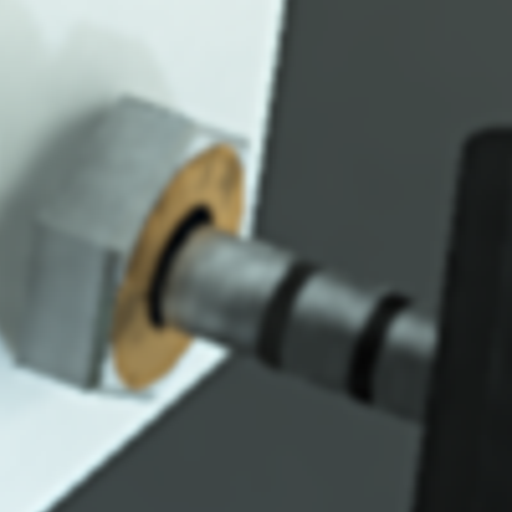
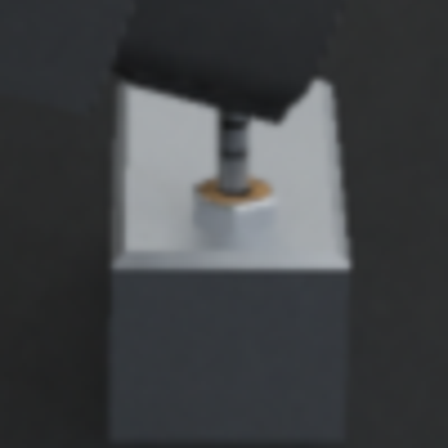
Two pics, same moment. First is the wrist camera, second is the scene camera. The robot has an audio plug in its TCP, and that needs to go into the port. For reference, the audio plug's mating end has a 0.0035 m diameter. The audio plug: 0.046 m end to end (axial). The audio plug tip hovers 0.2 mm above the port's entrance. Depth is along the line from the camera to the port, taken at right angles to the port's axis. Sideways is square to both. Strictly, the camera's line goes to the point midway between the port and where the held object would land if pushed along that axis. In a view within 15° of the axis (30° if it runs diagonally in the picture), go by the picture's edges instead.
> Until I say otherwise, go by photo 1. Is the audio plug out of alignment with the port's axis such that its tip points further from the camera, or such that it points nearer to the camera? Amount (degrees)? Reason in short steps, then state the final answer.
If it were straight, the audio plug would be seen about 66° from end-on
It's seen about 65° from end-on
Its tail end leans 66 - 65 = 1° nearer to the camera, so its tip points further from the camera
So: 1 deg further
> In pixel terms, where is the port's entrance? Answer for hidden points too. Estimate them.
(180, 265)
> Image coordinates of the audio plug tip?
(179, 272)
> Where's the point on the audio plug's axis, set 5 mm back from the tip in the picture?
(304, 320)
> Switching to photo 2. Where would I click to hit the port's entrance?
(234, 190)
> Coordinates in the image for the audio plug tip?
(232, 189)
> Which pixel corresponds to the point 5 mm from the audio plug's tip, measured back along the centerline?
(233, 147)
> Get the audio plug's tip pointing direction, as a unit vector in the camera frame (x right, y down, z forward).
[-0.05, 0.94, 0.33]
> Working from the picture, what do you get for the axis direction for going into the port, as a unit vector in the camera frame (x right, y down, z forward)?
[-0.06, 0.94, 0.33]
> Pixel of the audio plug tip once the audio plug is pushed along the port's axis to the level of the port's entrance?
(232, 190)
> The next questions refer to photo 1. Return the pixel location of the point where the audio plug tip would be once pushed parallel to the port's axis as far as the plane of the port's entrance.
(176, 271)
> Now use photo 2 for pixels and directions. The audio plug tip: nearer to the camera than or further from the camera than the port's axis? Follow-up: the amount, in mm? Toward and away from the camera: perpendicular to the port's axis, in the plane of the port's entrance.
0.1 mm nearer
